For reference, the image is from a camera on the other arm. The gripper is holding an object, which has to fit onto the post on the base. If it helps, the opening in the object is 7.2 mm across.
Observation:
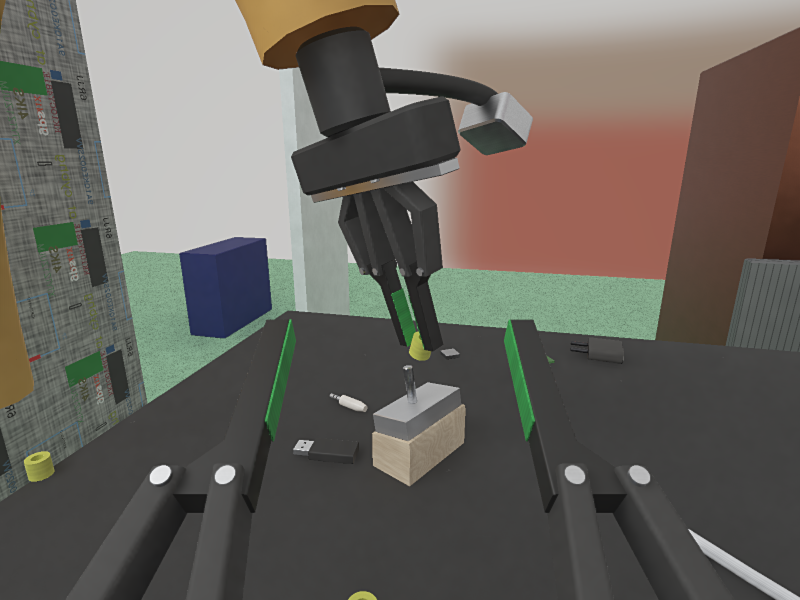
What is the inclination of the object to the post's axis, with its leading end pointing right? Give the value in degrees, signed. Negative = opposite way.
-18.5
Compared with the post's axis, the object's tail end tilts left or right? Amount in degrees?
right, 18.5°
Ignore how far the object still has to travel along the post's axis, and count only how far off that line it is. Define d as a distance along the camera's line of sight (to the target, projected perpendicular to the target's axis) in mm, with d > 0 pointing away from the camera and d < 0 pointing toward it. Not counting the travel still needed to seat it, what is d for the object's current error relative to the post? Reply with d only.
-6.5
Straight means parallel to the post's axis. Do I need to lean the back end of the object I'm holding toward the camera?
No.
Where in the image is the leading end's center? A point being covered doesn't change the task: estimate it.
(419, 353)
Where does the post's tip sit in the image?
(407, 366)
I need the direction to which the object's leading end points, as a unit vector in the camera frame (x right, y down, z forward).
[-0.20, 0.83, 0.52]
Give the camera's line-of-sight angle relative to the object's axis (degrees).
53.0°
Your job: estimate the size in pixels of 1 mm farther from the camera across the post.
0.5
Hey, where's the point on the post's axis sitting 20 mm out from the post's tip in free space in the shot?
(403, 338)
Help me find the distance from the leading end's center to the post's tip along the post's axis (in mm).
9.7 mm
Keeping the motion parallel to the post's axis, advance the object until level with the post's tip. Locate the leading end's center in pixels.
(421, 367)
